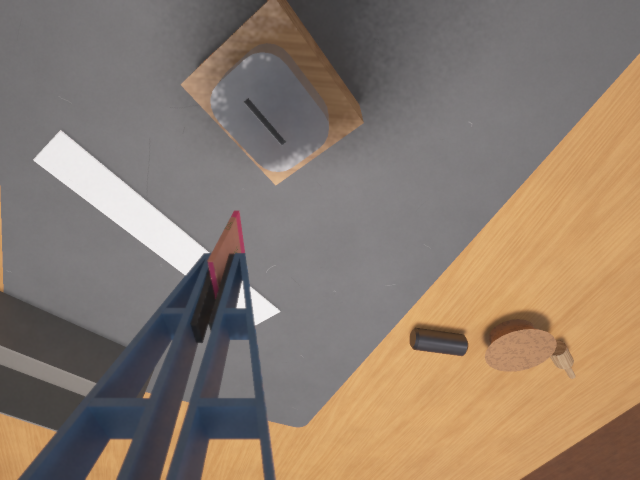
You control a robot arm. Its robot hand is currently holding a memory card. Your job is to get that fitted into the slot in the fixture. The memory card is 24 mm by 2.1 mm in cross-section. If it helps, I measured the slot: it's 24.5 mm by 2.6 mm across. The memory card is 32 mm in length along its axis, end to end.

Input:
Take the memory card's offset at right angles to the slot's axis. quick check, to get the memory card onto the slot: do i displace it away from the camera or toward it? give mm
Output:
toward the camera, 33 mm
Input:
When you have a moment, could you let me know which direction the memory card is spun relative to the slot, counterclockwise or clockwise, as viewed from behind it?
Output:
Clockwise
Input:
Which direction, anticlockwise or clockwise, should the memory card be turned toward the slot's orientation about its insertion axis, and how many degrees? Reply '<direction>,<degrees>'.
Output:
anticlockwise,37
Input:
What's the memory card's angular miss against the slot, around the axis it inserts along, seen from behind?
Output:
37 degrees clockwise
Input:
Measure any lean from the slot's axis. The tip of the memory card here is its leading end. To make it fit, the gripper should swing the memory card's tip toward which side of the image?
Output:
Left
